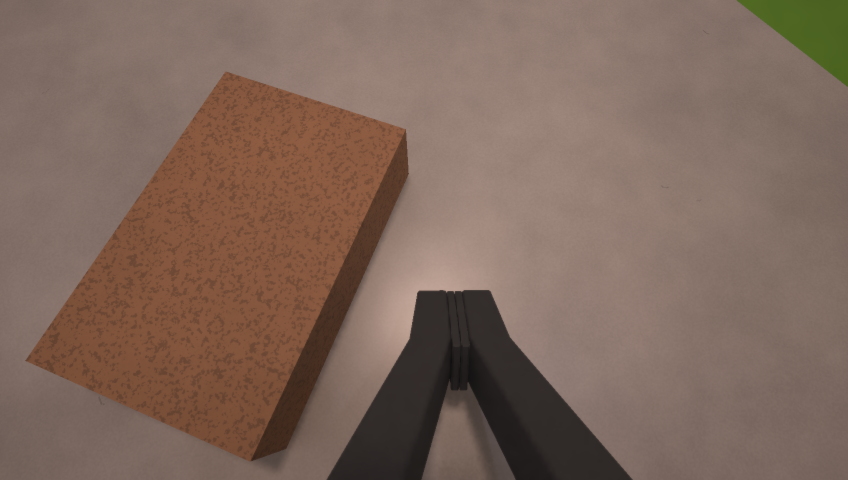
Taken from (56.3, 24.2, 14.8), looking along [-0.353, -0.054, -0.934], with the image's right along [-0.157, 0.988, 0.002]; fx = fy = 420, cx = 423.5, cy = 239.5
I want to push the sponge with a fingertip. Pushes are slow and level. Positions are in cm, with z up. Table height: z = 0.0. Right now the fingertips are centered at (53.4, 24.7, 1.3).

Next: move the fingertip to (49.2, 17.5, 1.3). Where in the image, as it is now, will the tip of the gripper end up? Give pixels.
(274, 168)

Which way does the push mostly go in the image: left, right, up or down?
left

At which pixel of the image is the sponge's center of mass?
(254, 249)

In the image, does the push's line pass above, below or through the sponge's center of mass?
Above it

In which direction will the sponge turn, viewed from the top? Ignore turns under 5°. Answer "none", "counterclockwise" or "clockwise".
counterclockwise

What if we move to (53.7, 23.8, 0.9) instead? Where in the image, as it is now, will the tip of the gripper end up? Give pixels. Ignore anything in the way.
(422, 317)

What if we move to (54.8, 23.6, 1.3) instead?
(411, 348)
